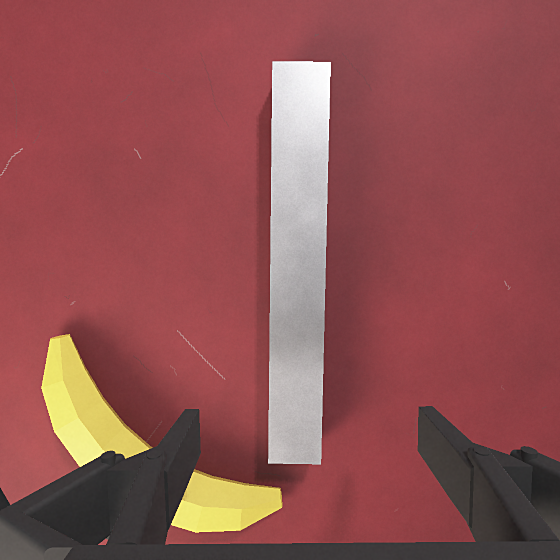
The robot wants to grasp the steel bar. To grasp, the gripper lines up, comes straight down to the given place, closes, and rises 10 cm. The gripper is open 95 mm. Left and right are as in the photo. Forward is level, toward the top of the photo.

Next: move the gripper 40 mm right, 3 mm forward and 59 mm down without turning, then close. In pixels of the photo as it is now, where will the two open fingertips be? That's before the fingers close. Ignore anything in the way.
[288, 376] and [447, 374]

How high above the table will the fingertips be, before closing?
8 mm

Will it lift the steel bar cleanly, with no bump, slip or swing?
No.

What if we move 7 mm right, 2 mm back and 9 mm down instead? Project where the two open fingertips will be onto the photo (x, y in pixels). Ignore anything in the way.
[219, 425] and [425, 423]

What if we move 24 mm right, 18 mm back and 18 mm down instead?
[257, 448] and [452, 446]

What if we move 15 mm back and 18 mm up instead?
[190, 490] and [433, 488]

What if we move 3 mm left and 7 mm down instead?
[197, 423] and [406, 421]
